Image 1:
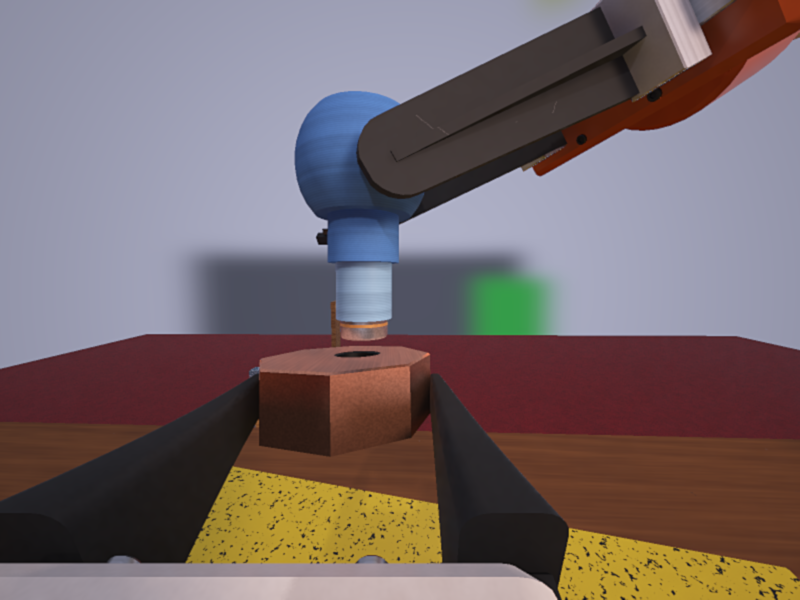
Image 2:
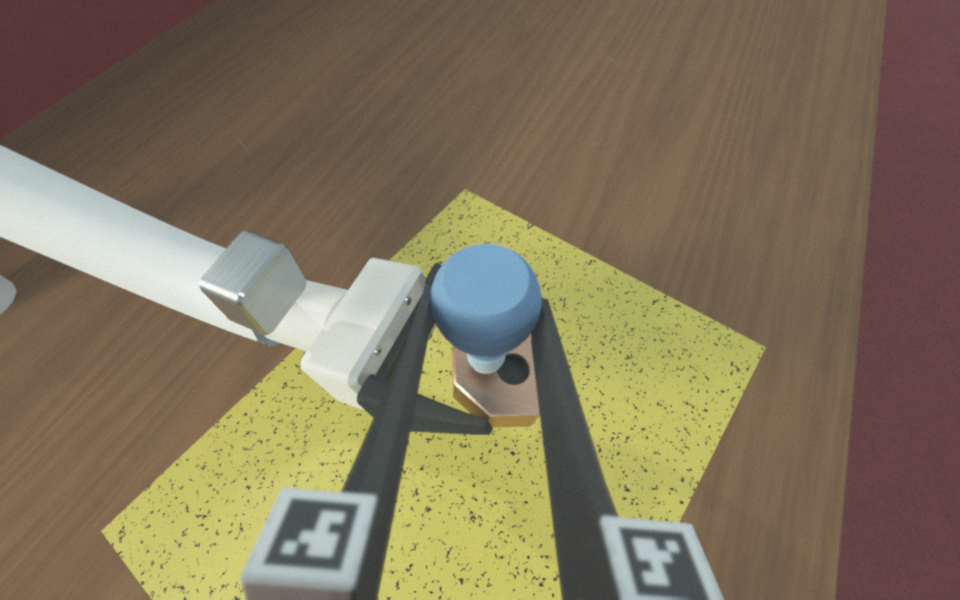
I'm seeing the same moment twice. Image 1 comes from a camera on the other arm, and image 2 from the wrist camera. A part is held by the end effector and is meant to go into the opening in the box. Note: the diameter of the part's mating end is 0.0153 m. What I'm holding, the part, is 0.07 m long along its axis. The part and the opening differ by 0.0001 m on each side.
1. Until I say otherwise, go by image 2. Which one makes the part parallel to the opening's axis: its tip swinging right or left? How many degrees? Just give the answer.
5.9° left
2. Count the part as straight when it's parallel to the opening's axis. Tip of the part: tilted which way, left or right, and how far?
5.9° to the right
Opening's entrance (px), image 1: (357, 353)
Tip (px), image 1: (364, 336)
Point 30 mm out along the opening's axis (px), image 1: (356, 273)
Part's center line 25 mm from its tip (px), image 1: (363, 259)
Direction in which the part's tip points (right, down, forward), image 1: [0.00, 1.00, 0.03]
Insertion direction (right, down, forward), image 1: [0.02, 1.00, -0.07]
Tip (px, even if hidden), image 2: (486, 359)
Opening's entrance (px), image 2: (513, 368)
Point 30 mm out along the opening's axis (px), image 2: (523, 343)
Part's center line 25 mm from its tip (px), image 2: (486, 335)
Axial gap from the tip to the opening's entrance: 0.77 cm
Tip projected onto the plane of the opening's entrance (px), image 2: (484, 365)
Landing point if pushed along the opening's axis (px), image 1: (364, 359)
